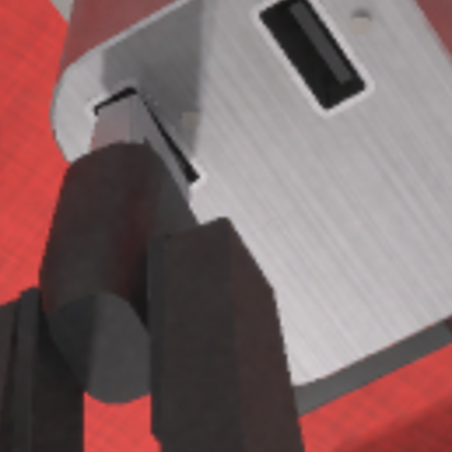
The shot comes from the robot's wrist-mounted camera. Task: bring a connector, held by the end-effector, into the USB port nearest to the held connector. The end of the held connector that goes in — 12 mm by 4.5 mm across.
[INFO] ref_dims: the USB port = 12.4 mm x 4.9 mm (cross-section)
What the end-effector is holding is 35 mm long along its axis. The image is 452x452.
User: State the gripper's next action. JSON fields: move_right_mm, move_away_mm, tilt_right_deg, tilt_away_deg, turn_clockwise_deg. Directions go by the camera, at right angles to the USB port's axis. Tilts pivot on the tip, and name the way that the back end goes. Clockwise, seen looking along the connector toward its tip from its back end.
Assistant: {"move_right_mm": 0.0, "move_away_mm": 0.0, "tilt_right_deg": 2, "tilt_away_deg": 1, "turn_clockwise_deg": -7}
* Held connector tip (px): [145, 149]
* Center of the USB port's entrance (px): [146, 143]
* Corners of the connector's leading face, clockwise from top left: [97, 108], [138, 91], [193, 190], [152, 206]
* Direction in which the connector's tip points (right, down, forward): [0.10, -0.48, 0.87]
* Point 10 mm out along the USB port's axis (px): [139, 194]
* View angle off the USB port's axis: 29 degrees
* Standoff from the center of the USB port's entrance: 0.12 cm
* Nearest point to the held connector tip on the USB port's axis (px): [145, 149]
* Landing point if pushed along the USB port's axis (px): [146, 143]
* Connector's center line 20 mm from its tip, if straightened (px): [131, 259]
